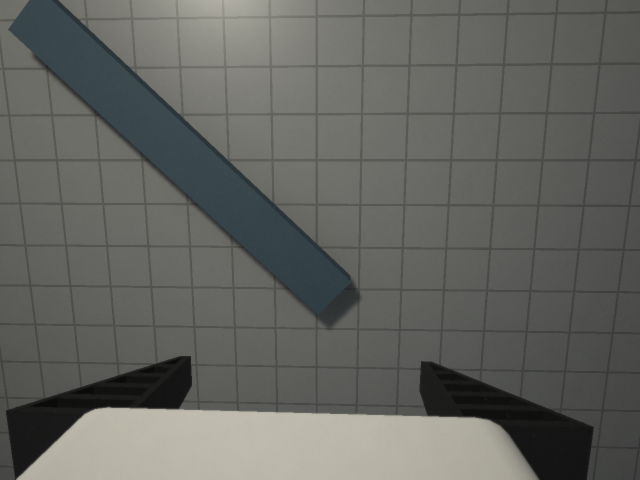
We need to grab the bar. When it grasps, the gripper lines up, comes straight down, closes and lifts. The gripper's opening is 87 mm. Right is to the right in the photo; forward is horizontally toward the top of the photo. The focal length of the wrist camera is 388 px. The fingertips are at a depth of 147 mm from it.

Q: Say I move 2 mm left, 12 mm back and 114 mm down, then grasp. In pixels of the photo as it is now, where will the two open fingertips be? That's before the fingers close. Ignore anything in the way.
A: (250, 303) and (379, 305)

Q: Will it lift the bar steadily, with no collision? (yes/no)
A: no

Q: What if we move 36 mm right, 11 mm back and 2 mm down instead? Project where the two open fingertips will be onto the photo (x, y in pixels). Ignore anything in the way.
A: (285, 397) and (512, 402)

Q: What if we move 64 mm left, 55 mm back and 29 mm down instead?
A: (87, 445) and (266, 450)

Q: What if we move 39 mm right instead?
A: (291, 372) and (524, 377)

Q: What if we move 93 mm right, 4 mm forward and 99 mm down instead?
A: (395, 289) and (537, 291)

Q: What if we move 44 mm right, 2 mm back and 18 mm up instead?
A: (301, 405) and (566, 412)

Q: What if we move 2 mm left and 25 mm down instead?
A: (206, 343) and (402, 347)

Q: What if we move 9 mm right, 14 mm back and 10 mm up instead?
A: (206, 419) and (448, 426)

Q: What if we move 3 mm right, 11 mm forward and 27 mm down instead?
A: (218, 318) and (414, 322)
